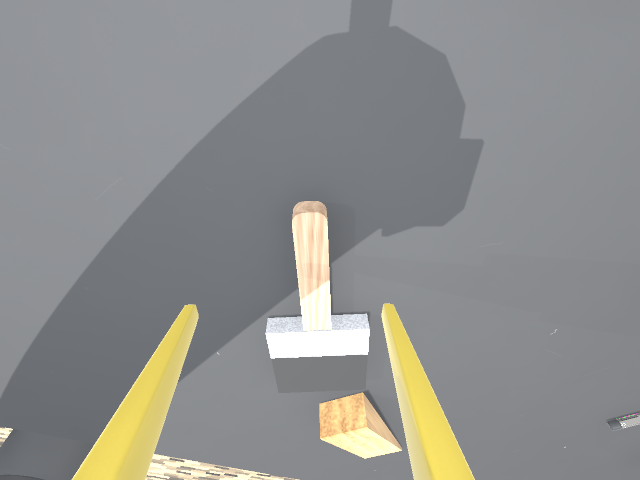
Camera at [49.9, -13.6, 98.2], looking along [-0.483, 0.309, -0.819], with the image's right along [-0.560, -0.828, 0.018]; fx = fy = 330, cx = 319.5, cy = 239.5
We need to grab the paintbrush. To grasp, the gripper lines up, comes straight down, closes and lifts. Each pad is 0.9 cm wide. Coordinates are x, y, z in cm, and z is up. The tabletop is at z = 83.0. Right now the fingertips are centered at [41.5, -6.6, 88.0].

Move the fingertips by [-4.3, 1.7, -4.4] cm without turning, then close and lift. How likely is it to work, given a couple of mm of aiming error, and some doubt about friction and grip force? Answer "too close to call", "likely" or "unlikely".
likely

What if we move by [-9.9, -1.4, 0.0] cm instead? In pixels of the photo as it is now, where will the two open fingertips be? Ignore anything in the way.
[341, 398] and [483, 397]

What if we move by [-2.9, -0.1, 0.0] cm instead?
[243, 343] and [412, 342]

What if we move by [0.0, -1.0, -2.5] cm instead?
[226, 264] and [391, 264]

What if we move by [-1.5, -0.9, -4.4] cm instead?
[250, 260] and [395, 260]

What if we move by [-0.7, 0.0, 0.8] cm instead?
[203, 333] and [392, 332]

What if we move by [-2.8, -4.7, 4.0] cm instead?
[323, 389] and [561, 387]

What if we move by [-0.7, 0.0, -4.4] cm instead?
[228, 258] and [374, 258]

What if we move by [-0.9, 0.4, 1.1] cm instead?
[198, 345] and [387, 344]
